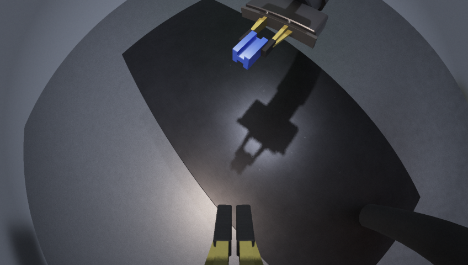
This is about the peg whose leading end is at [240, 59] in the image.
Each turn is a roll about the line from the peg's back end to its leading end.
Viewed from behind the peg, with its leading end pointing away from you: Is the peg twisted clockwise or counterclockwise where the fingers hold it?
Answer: Counterclockwise
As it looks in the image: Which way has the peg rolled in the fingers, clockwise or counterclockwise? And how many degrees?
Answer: 10° clockwise
